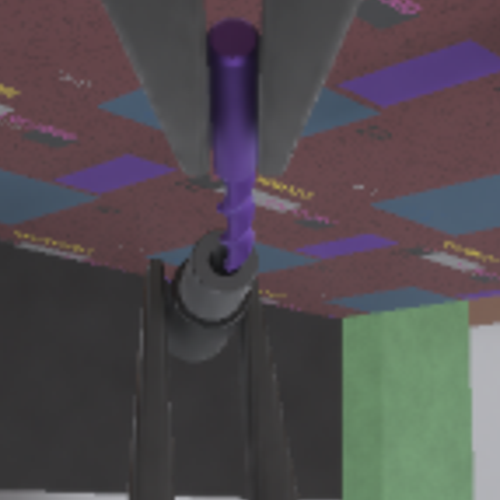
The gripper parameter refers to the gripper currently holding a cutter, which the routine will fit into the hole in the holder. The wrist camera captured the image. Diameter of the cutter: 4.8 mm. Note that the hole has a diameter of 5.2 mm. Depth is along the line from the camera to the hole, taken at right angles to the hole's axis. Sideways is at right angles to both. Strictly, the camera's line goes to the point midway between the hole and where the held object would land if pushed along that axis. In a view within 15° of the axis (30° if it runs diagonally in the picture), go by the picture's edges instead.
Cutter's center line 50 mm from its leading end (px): [234, 103]
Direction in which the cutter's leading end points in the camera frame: [-0.01, 0.28, 0.96]
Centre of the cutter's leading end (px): [236, 256]
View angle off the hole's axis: 18.8°
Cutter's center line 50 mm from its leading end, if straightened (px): [310, 108]
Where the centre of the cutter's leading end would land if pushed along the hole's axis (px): [224, 278]
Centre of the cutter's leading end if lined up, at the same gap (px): [236, 237]
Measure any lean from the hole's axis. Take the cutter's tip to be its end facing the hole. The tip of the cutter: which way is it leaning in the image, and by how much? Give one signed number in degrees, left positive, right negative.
-8.1°
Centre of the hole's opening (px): [225, 260]
